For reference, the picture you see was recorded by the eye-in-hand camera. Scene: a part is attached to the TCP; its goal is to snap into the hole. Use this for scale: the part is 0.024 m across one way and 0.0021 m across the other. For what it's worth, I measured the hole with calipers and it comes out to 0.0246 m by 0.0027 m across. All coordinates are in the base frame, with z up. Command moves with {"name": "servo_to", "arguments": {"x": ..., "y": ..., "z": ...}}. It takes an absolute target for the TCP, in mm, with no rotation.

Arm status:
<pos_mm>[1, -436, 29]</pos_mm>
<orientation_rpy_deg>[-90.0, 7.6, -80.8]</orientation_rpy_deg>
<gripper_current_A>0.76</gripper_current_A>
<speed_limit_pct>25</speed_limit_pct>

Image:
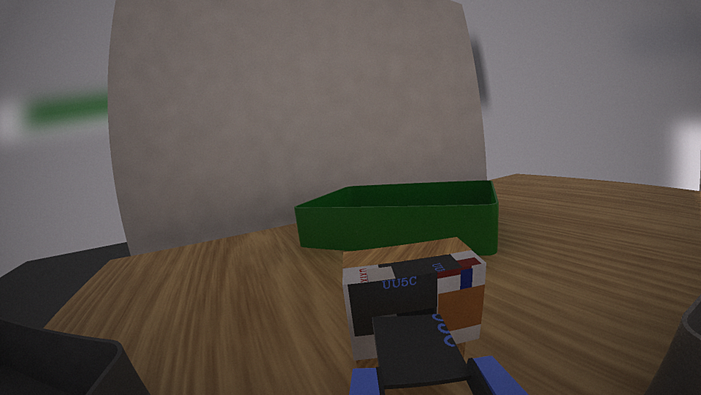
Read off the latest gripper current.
0.76 A
